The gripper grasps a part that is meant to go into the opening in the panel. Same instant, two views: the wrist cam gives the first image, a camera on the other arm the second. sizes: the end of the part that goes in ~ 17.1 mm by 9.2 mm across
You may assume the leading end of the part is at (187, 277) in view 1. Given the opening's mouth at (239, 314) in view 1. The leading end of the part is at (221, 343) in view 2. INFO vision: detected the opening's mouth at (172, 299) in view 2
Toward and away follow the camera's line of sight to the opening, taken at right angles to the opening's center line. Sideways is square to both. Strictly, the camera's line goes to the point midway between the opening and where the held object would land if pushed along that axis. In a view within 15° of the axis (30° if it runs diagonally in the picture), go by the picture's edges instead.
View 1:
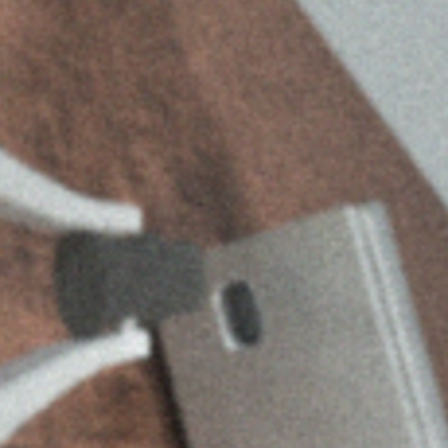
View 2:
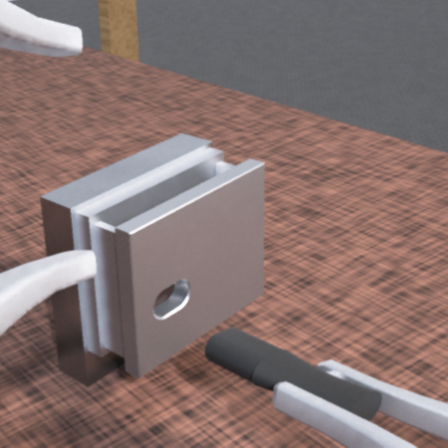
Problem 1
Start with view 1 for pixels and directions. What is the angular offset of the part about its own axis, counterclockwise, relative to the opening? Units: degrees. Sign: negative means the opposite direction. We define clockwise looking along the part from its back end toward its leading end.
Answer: -13

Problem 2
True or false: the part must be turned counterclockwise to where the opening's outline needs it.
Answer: True

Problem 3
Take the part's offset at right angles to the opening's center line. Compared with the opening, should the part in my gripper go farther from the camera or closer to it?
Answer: It should go closer to the camera.

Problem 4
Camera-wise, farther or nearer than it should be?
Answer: Farther

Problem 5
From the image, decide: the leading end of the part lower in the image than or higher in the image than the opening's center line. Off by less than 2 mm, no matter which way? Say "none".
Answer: Higher

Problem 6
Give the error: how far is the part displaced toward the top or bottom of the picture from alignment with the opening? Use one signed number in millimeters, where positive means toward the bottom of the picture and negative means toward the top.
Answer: -11 mm

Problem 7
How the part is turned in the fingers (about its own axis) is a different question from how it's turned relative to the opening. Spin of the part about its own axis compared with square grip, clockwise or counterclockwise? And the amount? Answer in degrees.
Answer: 0°
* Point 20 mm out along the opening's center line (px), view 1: (212, 319)
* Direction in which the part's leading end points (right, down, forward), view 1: [0.45, -0.06, 0.89]
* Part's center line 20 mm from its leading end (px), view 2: (273, 368)
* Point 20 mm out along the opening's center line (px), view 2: (217, 319)
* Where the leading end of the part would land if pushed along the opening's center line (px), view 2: (151, 310)
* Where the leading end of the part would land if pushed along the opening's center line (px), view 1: (231, 274)

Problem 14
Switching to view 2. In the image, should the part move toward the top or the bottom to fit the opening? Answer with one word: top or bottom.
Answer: top
